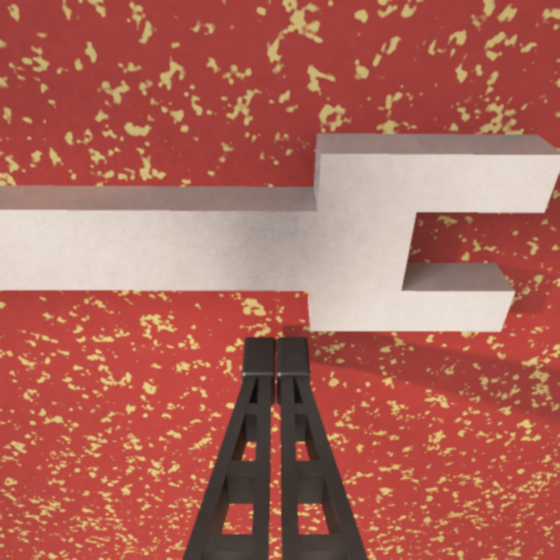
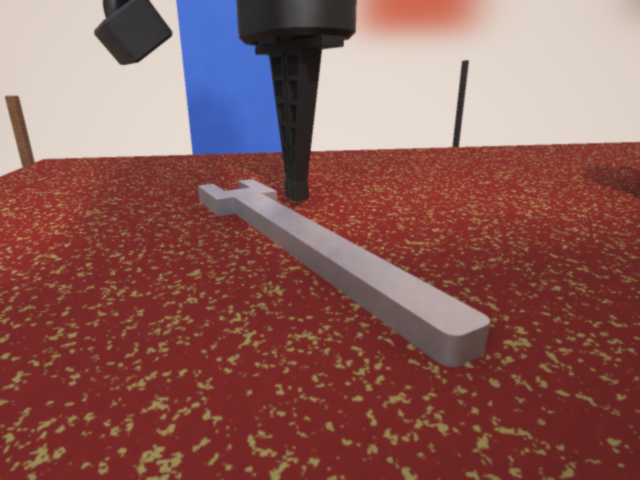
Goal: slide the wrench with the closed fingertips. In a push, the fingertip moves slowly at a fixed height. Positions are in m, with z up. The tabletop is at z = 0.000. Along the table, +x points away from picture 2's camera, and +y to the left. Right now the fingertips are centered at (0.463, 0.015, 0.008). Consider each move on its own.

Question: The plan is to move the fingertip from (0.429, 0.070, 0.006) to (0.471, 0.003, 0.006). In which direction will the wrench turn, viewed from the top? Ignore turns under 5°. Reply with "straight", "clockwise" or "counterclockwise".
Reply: clockwise

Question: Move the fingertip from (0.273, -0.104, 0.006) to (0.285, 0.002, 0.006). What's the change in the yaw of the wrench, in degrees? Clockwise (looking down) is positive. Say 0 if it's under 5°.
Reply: 21

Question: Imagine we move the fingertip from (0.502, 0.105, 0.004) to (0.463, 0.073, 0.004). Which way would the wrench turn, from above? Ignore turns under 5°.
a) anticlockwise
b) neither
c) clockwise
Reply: b

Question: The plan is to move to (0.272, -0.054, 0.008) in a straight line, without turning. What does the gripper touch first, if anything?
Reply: The wrench

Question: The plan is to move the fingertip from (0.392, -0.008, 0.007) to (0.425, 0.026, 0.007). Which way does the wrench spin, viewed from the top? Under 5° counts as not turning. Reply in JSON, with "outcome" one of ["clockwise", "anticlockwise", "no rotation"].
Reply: {"outcome": "no rotation"}

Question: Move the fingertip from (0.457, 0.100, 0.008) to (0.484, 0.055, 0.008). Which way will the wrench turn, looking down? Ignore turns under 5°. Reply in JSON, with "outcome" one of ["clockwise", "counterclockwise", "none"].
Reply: {"outcome": "clockwise"}

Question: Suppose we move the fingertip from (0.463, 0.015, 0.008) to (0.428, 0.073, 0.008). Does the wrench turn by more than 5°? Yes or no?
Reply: Yes

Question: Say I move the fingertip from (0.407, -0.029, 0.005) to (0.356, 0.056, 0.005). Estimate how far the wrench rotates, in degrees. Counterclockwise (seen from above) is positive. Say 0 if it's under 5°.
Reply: -28

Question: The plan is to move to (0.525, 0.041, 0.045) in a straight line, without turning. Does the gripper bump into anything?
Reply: No.

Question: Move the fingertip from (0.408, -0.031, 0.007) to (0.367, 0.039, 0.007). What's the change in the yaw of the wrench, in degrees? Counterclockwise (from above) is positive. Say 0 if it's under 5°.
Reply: -21

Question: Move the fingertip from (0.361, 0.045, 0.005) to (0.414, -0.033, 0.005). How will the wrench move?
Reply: It slides, and turns counterclockwise by about 30° (seen from above).

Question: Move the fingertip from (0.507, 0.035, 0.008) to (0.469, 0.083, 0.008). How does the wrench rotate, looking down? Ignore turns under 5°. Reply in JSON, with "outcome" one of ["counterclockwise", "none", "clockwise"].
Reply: {"outcome": "counterclockwise"}

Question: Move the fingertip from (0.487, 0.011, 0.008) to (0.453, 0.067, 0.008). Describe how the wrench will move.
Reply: It slides, and turns counterclockwise by about 15° (seen from above).

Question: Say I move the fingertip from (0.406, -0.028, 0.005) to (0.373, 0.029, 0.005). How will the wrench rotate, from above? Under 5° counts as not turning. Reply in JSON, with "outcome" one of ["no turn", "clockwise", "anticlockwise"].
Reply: {"outcome": "clockwise"}
